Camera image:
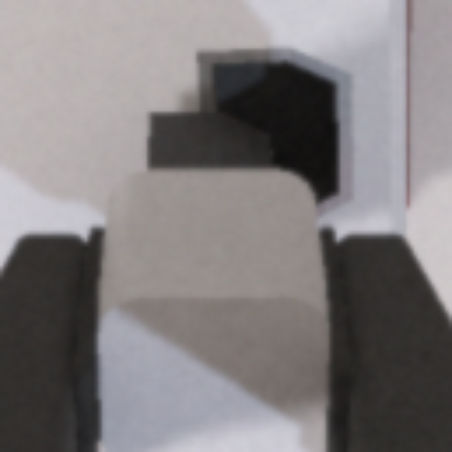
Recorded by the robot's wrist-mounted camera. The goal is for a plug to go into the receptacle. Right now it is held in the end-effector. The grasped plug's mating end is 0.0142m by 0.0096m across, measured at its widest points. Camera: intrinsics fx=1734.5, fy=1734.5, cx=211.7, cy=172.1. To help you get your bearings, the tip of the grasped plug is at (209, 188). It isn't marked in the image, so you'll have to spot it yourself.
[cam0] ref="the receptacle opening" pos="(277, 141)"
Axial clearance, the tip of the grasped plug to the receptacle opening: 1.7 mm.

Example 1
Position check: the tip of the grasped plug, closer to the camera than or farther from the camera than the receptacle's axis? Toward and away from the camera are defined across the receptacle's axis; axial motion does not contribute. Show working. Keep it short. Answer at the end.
Tip at (209, 188), receptacle at (277, 141)
Gap along the axis ≈ 1.7 mm
Pushed straight in, it lands at (209, 178)
Its miss has a component of 34.7 px farther from the camera
Scale that way ≈ 10.64 px/mm
Offset = 34.7 / 10.64 = 3.3 mm
So: Farther
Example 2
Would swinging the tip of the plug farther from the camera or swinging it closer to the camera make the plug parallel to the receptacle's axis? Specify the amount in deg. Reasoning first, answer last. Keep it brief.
If it were straight, the plug would be seen about 30° from end-on
It's seen about 29° from end-on
Its back end leans 30 - 29 = 1° closer to the camera, so its tip points farther from the camera
So: 1° closer
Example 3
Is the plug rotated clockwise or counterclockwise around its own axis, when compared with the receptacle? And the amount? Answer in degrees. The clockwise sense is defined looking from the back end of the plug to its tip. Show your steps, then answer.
Across its tip, its midline runs from (150, 188) to (268, 187)
Matched to the receptacle, that would run from (150, 191) to (268, 185)
So it's rolled about 3° clockwise
So: 3° clockwise
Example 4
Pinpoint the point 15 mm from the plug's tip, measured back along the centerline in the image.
(211, 286)
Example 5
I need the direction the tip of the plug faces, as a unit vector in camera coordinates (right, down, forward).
[-0.01, -0.48, 0.88]
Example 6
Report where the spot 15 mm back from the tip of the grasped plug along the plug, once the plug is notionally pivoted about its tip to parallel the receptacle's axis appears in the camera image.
(208, 288)
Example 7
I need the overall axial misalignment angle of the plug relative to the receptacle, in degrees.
1
